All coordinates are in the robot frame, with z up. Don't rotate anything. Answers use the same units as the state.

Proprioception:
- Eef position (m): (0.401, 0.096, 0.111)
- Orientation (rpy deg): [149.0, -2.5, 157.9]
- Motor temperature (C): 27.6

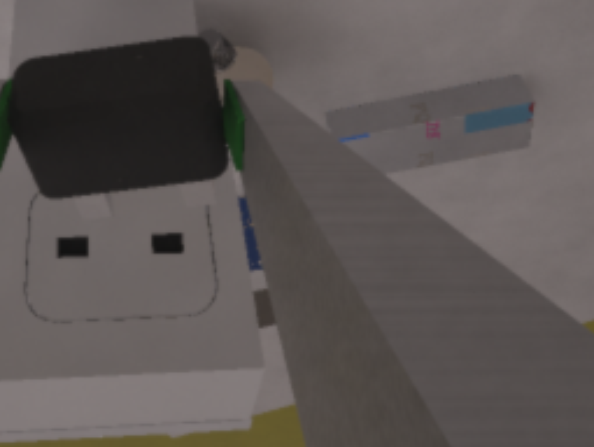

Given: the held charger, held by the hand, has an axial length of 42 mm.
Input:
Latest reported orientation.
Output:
[149.0, -2.5, 157.9]
